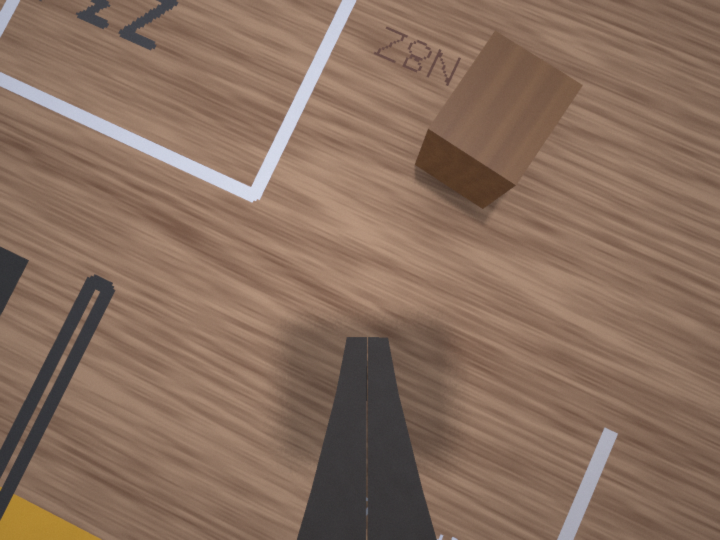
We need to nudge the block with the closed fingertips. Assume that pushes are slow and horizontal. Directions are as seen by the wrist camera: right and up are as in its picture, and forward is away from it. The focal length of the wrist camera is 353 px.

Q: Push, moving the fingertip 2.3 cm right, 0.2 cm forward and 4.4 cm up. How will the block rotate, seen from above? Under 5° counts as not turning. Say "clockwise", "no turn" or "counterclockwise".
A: no turn

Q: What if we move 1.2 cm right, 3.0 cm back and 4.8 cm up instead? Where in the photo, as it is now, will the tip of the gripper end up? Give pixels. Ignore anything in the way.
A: (455, 68)

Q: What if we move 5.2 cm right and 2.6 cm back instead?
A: (715, 403)

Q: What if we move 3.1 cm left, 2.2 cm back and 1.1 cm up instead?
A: (180, 324)
